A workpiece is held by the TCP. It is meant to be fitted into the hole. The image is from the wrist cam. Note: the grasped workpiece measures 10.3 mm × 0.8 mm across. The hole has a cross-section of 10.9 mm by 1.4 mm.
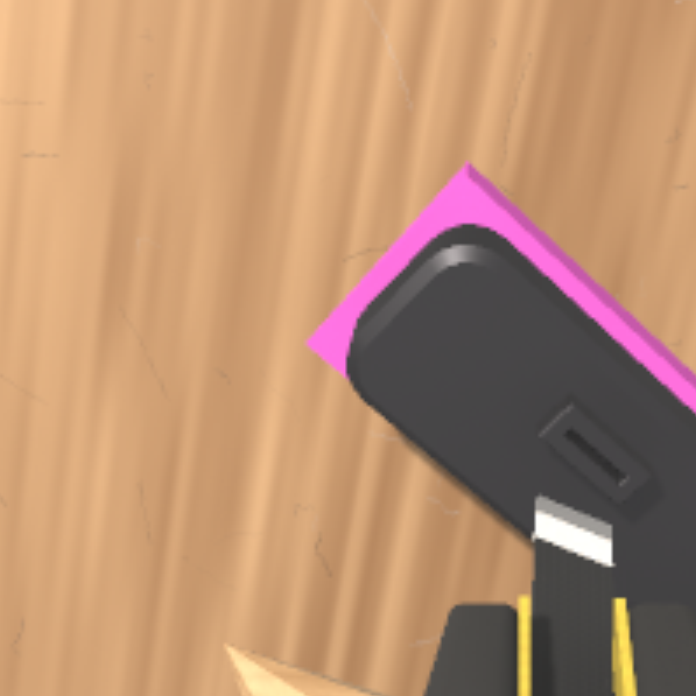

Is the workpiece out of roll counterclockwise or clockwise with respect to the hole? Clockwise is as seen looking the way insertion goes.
Counterclockwise
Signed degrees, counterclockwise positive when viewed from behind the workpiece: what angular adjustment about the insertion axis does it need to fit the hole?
-19
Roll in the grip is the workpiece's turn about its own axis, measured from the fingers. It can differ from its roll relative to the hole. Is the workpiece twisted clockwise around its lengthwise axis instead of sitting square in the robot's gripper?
Yes
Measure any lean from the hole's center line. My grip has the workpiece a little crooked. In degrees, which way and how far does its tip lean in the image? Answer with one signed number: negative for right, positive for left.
-2°
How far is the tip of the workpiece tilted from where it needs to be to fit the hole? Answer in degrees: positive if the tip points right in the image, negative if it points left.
+2°
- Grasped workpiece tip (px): (573, 512)
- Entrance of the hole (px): (595, 457)
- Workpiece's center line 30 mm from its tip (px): (573, 648)
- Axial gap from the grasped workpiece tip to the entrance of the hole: 18 mm
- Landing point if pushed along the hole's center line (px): (570, 450)
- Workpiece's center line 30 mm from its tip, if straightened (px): (581, 644)
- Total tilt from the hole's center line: 2°
